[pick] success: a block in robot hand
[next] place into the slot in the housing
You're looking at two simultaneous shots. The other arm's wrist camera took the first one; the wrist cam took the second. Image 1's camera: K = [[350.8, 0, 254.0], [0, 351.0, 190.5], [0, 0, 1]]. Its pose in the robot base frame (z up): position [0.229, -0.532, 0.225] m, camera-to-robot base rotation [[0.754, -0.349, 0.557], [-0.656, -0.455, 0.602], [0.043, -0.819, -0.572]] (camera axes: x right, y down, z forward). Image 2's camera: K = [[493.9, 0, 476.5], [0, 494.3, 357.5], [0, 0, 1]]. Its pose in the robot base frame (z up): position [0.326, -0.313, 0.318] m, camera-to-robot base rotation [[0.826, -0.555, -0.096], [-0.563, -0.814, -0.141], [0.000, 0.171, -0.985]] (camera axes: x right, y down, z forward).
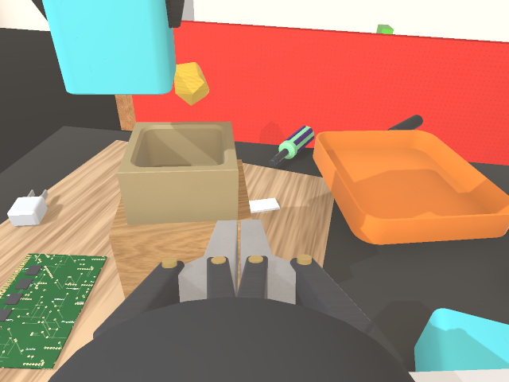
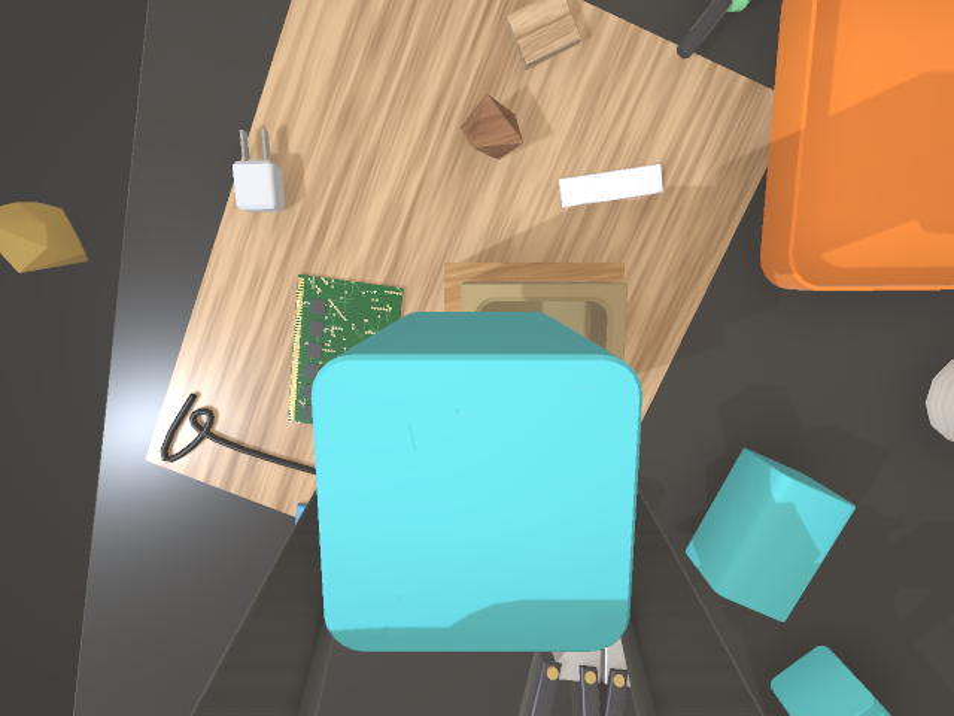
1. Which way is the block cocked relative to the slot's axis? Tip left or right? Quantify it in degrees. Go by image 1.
0°
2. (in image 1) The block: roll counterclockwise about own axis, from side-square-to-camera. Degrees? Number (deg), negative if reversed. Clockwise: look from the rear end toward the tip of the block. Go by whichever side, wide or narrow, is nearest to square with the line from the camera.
-12
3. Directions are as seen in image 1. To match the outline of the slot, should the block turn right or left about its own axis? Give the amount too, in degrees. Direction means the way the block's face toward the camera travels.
0°
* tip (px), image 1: (127, 78)
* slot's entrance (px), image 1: (181, 143)
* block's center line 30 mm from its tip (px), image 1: (117, 18)
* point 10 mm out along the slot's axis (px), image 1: (180, 128)
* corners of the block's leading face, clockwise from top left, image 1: (91, 65), (175, 66), (169, 94), (65, 94)
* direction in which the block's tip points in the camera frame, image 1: [-0.04, 0.82, 0.57]
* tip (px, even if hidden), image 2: (477, 389)
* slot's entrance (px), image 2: (542, 365)
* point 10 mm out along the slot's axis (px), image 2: (546, 370)
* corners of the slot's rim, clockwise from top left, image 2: (478, 301), (609, 301), (603, 427), (478, 427)
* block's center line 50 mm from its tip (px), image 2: (477, 442)
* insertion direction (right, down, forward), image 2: [0.00, -0.17, 0.99]
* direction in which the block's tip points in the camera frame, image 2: [0.00, -0.17, 0.99]
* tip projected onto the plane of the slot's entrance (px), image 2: (477, 366)
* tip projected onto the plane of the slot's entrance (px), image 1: (137, 144)
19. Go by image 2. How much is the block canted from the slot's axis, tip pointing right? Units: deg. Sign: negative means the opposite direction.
0
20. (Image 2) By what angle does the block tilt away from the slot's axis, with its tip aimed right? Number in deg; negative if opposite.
0
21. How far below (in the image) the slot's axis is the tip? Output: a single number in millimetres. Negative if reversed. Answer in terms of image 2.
0.4
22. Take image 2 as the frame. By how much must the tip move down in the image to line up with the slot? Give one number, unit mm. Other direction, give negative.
-0.4
